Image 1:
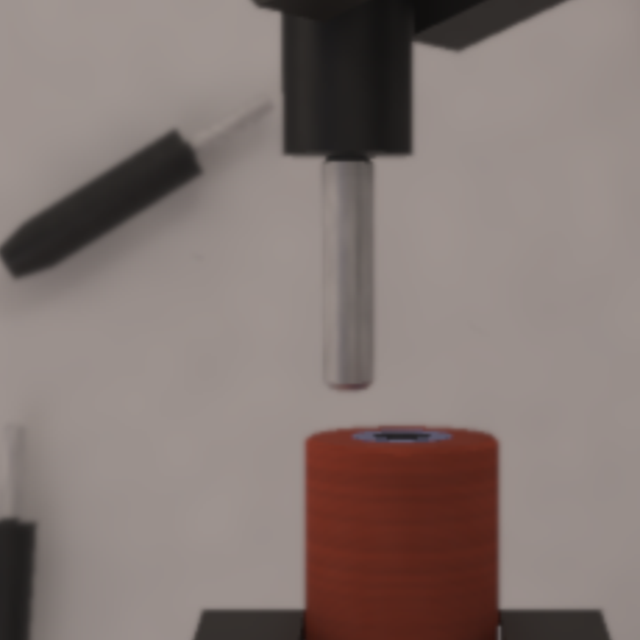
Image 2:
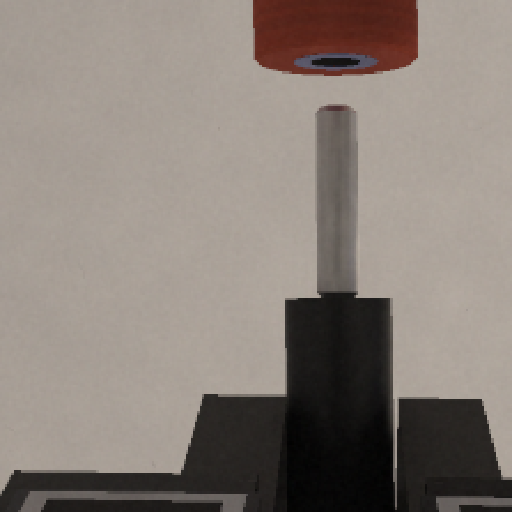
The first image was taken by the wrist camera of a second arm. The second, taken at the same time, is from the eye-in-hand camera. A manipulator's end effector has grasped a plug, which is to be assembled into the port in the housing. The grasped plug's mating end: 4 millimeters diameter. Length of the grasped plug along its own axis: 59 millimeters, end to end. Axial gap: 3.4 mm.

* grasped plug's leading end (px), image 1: (348, 389)
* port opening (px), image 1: (402, 436)
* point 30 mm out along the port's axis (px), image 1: (402, 35)
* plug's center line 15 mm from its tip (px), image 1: (347, 194)
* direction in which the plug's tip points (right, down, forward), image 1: [0.00, 0.99, 0.12]
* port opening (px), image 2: (335, 61)
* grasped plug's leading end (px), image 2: (336, 107)
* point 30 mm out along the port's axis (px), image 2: (339, 393)
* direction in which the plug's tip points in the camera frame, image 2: [-0.01, -1.00, 0.06]
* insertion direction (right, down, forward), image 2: [-0.01, -1.00, 0.05]
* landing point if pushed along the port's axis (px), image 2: (335, 71)
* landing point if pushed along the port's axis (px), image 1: (348, 431)
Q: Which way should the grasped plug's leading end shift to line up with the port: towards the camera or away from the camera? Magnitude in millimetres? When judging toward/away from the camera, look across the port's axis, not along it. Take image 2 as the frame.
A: towards, 5.1 mm
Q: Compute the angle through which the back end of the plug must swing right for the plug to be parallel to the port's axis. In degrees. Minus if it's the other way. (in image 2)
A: 0
